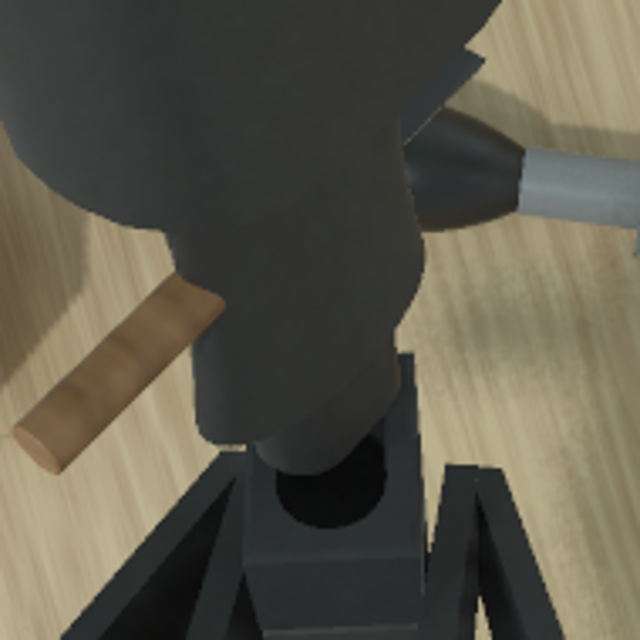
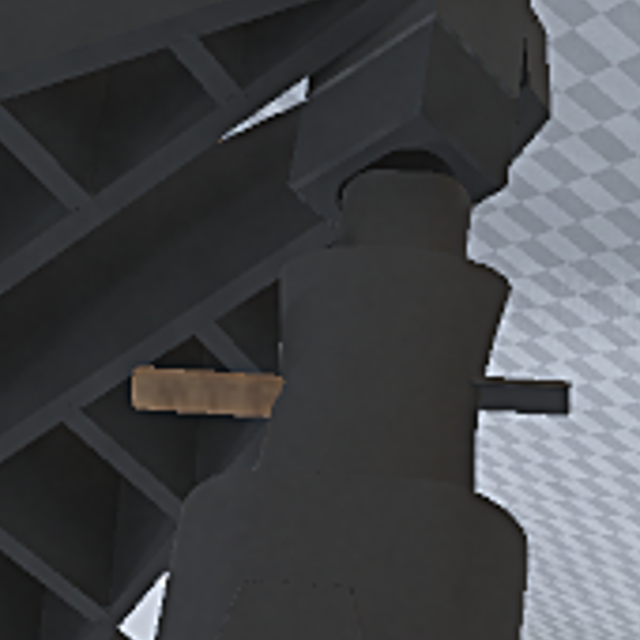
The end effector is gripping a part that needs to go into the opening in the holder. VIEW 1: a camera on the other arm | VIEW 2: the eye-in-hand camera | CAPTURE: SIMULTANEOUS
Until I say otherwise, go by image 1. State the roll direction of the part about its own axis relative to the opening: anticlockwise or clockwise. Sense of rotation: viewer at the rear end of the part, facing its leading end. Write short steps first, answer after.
Across its leading end, its midline runs from (274,465) to (376,355)
Matched to the opening, that would run from (326,479) to (326,342)
So it's rolled about 39° clockwise
=> Clockwise

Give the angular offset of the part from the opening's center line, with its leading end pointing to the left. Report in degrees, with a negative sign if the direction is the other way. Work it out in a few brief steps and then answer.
Leading end at (326,409)
20 mm back along its center line: (289,176)
If it were straight, that would be at (289,176)
The difference has a component of 0.0 px to the right
At about 22.14 px/mm, that's 0.0 / 22.14 = 0.0 mm
Its rear end leans asin(0.0 / 20) = 0° that way
=> 0

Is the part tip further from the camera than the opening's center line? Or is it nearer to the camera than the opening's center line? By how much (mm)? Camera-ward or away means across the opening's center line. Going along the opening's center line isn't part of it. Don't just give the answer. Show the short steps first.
Image 1: leading end at (326,409), opening at (331,450)
Image 2: leading end at (407,199), opening at (395,191)
Let g be the gap along the axis, d the offset away from image 1's camera, and s the offset to the right in image 1
s ≈ 0.1 mm
In image 1 it looks 2.3 mm out along the axis: 0.51 g + 0.86 d = 2.3
In image 2 it looks 0.4 mm out along the axis: 0.72 g - 0.58 d + 0.38 s = 0.4
Solving: g = 1.8 mm, d = 1.6 mm
=> 1.6 mm further
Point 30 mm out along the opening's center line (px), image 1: (270,76)
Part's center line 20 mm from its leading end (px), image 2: (373,422)
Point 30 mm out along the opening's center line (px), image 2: (341,529)
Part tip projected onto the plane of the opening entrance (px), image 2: (410,180)
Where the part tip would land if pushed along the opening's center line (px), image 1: (329,426)
